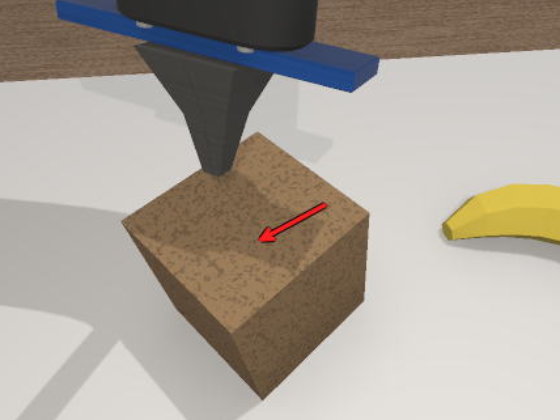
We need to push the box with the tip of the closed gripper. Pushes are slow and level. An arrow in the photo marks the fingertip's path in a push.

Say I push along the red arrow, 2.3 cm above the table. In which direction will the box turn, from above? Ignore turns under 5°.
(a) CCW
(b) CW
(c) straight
a
